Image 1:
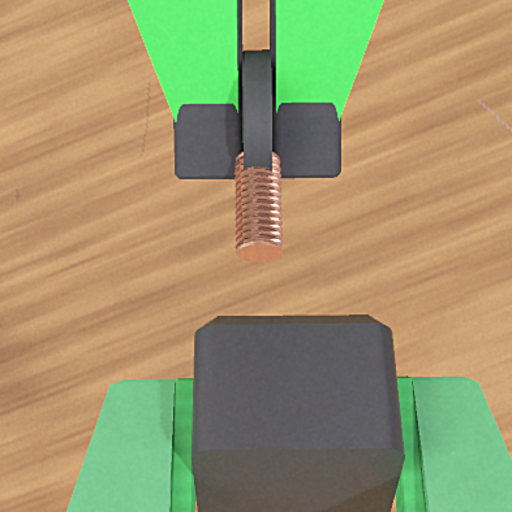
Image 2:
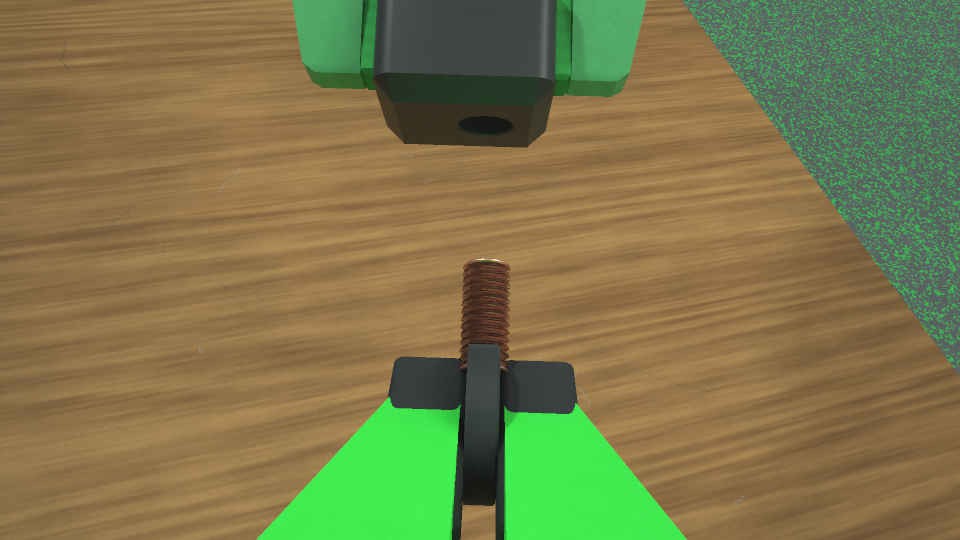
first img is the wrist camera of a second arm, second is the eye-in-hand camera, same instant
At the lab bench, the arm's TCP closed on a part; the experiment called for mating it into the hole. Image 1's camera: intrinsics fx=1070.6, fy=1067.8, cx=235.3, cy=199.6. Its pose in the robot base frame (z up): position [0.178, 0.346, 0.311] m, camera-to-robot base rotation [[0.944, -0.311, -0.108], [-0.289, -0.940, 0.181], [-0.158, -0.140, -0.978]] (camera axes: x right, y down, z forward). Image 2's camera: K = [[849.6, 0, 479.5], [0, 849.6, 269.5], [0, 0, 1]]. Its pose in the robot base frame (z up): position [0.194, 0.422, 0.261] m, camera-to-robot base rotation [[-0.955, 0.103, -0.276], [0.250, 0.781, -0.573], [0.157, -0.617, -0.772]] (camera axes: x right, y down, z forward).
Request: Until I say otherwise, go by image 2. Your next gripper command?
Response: Tilt the part's tail end 9 deg to the far side, pivoting on its leading end. Shift the part 1 mm left and 5 mm to the near side. Then slide it straight in.
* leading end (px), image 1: [259, 253]
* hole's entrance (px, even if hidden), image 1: [267, 348]
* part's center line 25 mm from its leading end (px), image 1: [256, 83]
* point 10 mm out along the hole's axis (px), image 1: [266, 272]
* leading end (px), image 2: [487, 265]
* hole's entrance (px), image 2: [485, 126]
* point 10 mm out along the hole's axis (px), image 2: [482, 207]
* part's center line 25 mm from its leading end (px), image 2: [480, 474]
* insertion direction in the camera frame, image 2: [0.03, -0.98, 0.18]
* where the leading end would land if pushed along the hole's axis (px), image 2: [491, 140]
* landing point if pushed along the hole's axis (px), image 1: [261, 369]

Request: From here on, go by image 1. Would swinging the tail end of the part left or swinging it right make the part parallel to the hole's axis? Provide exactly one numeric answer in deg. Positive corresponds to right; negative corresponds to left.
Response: 0
